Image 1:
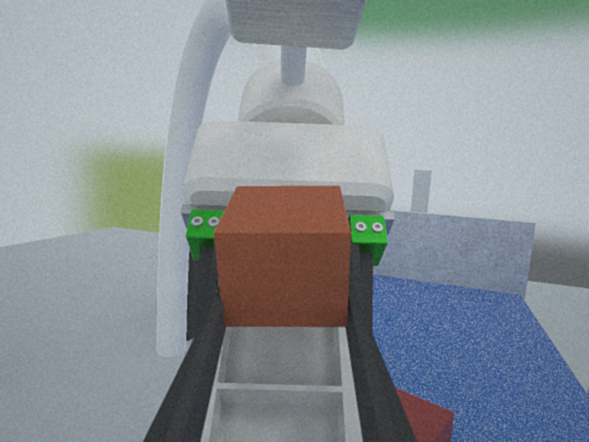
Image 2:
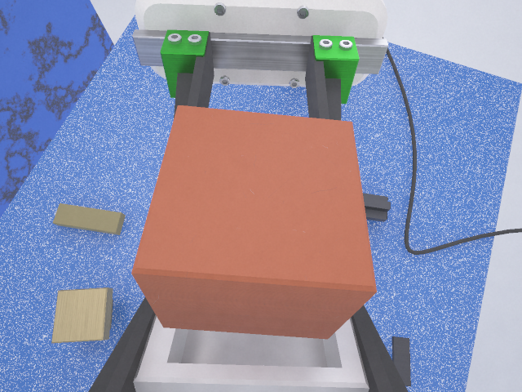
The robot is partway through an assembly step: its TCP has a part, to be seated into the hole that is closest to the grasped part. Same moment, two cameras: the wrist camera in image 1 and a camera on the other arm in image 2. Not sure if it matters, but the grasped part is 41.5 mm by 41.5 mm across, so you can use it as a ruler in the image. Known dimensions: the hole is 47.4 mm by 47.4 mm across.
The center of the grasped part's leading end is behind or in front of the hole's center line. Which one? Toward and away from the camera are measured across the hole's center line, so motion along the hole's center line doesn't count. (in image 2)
in front
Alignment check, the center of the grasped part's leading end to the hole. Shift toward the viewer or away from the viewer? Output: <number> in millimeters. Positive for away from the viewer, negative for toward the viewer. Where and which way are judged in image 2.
4
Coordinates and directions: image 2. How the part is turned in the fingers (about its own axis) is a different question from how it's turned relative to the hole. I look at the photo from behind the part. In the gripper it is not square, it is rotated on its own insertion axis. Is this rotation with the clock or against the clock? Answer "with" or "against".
with
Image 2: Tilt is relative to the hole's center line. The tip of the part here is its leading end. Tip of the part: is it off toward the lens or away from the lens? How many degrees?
Away from the lens, 24°
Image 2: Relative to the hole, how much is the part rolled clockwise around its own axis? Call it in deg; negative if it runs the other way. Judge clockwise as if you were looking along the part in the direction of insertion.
1
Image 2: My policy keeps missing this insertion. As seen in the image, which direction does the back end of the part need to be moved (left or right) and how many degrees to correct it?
Left, 3 degrees
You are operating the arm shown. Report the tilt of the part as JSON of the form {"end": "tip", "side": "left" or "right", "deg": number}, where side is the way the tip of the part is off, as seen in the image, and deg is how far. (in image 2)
{"end": "tip", "side": "left", "deg": 3}
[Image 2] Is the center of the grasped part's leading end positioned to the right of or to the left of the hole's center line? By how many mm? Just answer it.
left, 2 mm
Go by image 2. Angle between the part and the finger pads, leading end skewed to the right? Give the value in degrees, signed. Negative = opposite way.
-3
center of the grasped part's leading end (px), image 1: (287, 292)
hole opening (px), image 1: (282, 326)
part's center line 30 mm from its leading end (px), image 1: (285, 222)
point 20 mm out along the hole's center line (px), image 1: (282, 302)
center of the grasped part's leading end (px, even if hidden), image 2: (251, 258)
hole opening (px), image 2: (256, 297)
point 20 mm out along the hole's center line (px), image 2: (258, 250)
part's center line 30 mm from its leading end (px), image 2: (259, 200)
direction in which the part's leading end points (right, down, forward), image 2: [-0.08, 0.57, 0.82]
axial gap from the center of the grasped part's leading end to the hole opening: 20 mm
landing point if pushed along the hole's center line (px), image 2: (250, 307)
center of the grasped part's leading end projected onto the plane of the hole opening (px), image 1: (287, 318)
